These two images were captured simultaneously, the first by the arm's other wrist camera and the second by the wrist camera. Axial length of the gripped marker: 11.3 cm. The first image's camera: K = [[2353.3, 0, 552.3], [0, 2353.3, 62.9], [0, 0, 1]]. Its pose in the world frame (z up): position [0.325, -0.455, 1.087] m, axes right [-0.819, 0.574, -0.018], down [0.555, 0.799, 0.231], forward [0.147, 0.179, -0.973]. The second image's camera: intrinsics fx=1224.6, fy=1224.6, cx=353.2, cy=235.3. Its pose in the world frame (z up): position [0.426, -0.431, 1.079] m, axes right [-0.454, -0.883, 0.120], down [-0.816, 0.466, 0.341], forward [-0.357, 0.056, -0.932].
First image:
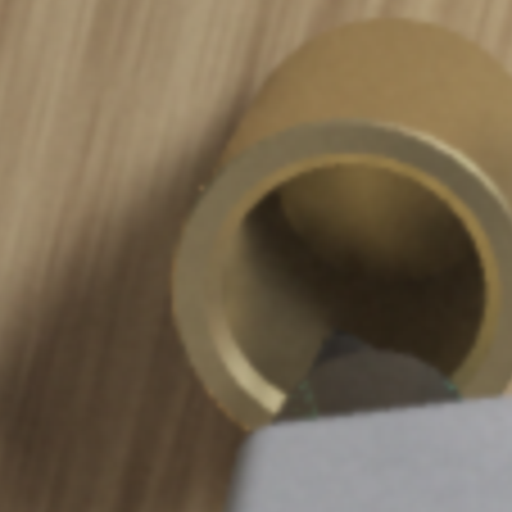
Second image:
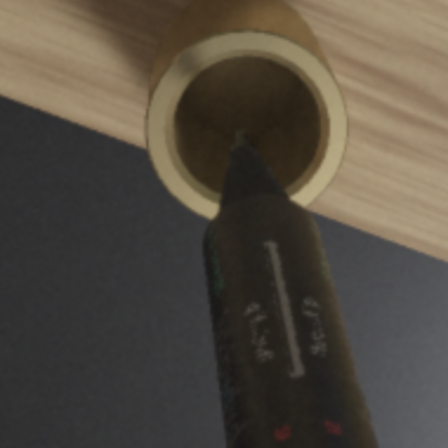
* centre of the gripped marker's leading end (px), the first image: [334, 336]
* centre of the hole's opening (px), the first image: [352, 296]
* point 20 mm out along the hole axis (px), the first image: [326, 381]
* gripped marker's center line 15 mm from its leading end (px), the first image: [351, 388]
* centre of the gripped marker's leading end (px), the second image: [239, 134]
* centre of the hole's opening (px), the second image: [247, 131]
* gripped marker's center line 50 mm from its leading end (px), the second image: [279, 332]
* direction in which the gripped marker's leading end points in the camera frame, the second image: [-0.17, -0.52, 0.84]
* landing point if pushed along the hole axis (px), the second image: [238, 124]
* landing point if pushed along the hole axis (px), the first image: [342, 313]

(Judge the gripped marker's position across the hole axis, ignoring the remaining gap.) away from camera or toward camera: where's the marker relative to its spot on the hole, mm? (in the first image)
away from camera, 2 mm

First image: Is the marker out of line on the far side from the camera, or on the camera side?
On the far side from the camera, 2 mm.

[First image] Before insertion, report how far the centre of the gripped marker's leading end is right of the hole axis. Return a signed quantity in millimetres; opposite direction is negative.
0

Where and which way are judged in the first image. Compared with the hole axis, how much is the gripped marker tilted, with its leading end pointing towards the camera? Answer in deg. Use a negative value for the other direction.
-8

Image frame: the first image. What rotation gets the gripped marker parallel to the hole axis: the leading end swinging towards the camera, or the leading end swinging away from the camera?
towards

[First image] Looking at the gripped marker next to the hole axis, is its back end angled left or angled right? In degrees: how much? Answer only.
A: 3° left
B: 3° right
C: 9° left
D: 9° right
D

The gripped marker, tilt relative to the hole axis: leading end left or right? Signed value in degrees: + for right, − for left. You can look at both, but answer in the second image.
-2

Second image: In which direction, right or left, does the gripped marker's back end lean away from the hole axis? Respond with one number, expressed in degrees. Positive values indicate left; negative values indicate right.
-2
